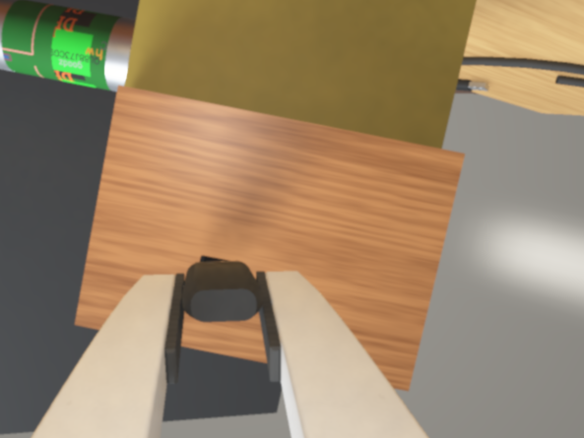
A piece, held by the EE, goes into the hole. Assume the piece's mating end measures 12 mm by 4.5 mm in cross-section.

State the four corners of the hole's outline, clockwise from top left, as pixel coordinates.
(200, 254), (245, 263), (241, 281), (197, 272)

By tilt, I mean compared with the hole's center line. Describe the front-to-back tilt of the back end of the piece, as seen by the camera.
Leaning toward the camera

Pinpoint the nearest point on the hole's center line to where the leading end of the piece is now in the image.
(221, 271)

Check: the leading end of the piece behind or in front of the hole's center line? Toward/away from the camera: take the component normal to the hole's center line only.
in front

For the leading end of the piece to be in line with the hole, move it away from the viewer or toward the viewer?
away

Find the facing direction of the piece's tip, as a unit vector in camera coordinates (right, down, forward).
[0.00, 0.05, 1.00]

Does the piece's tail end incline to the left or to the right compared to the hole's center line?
right

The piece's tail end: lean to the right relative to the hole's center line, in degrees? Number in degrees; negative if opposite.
2

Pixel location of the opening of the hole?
(221, 267)

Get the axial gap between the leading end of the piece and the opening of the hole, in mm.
3.6

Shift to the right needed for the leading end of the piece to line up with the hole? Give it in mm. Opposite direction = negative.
1.2

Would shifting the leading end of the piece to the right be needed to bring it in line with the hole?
yes

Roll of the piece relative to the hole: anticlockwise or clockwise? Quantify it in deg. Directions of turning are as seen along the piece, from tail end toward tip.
13 degrees anticlockwise

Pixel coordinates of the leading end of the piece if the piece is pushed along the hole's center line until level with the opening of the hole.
(217, 265)

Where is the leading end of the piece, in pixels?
(217, 269)
